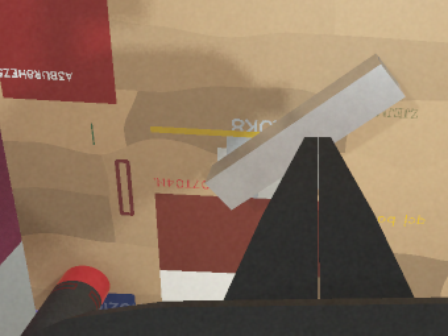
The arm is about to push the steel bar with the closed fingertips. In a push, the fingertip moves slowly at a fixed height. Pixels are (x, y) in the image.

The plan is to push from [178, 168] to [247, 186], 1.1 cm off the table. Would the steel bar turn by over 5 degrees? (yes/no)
yes
